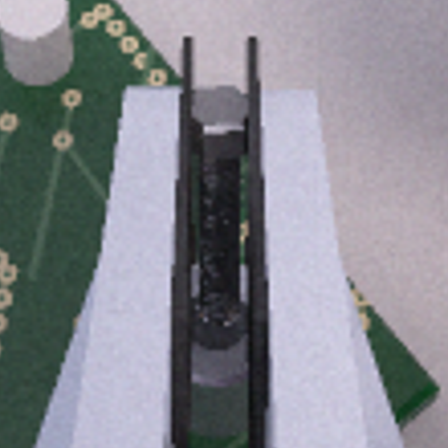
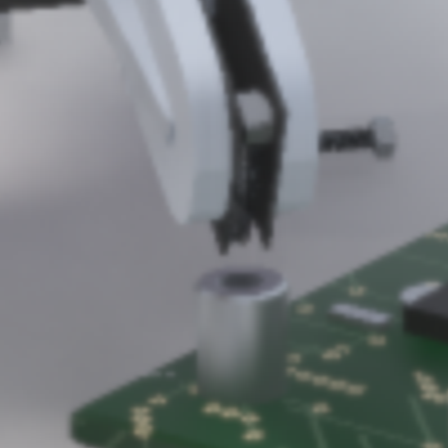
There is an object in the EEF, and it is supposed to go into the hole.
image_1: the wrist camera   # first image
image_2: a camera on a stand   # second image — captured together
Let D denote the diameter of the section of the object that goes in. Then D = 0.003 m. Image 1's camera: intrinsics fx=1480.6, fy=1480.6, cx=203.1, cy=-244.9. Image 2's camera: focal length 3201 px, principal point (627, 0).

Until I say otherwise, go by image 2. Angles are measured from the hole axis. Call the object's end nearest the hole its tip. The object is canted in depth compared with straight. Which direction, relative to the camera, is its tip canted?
Away from the camera

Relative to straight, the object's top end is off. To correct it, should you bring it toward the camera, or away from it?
away

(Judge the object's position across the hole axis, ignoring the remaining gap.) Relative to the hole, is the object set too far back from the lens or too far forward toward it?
Too far back from the lens, 1.1 mm.

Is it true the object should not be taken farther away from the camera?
Yes

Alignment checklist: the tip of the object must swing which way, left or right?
right

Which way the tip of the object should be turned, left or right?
It should be turned to the right.
